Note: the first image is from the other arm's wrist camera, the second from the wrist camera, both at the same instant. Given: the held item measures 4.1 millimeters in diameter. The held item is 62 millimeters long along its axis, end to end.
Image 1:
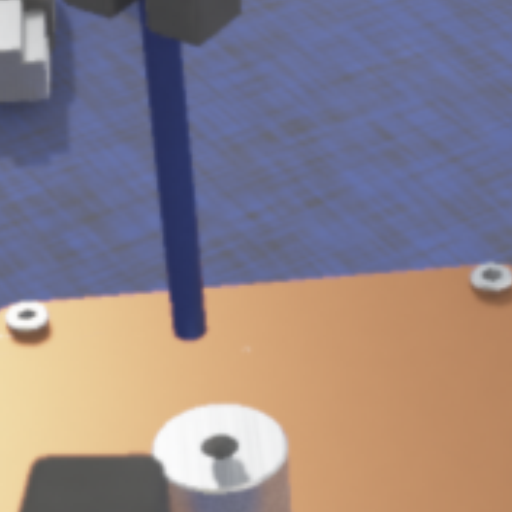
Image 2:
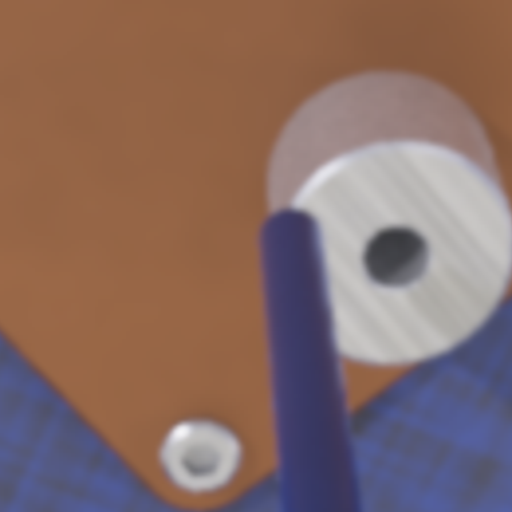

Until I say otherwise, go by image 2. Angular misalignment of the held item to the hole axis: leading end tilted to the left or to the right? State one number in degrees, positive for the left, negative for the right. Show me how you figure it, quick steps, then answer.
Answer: Leading end at [290, 235]
30 mm back along its center line: [316, 463]
If it were straight, that would be at [319, 459]
The difference has a component of 4.1 px to the left
At about 19.14 px/mm, that's 4.1 / 19.14 = 0.2 mm
Its tail end leans asin(0.2 / 30) = 0° that way
=> 0
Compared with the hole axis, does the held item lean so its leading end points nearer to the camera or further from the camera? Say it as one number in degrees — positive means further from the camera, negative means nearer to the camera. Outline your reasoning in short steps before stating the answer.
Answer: If it were straight, the held item would be seen about 23° from end-on
It's seen about 23° from end-on
Its tail end leans 23 - 23 = 0°
=> 0
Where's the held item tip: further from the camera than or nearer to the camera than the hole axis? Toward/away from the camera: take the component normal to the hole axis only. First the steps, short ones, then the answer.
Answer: Image 2: leading end at [290, 235], hole at [396, 258]
Image 1: leading end at [190, 333], hole at [219, 445]
Let g be the gap along the axis, d the offset away from image 2's camera, and s the offset to the right in image 2
s ≈ -6.4 mm
In image 2 it looks -2.9 mm out along the axis: 0.4 g + 0.91 d + 0.04 s = -2.9
In image 1 it looks 13.2 mm out along the axis: 0.77 g - 0.56 d - 0.29 s = 13.2
Solving: g = 9.6 mm, d = -7.1 mm
=> nearer
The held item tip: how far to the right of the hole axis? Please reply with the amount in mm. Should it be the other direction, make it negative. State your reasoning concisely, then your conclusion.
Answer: Leading end at [290, 235], hole at [396, 258]
Gap along the axis ≈ 9.5 mm
Pushed straight in, it lands at [283, 178]
Its miss has a component of 97.5 px to the left
Scale that way ≈ 15.32 px/mm
Offset = 97.5 / 15.32 = 6.4 mm
=> -6.4
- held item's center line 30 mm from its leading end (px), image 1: [168, 110]
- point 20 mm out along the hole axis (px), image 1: [208, 306]
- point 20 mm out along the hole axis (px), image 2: [424, 391]
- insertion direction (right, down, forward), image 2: [0.03, -0.55, 0.83]
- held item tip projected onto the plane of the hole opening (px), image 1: [195, 398]
